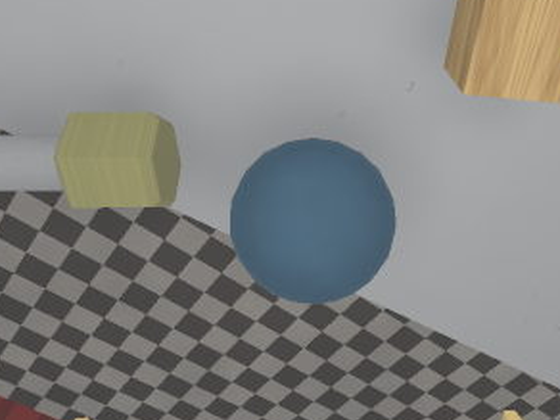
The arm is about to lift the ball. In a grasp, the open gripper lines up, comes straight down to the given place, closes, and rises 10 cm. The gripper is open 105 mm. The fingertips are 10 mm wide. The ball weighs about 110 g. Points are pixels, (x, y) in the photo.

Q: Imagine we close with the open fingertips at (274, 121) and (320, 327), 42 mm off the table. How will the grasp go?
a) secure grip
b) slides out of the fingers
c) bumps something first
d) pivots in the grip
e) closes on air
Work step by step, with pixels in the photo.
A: Way in: clear.
The fingers overlap it by 29 mm from their tips.
Width at the pads: 67 mm
Once gripped, the pads press on it about 10° from head-on.
Weight: about 110 g
Center of mass: (313, 220), 6 mm horizontally from the middle of where it's gripped
The pads can hold that.
Answer: a
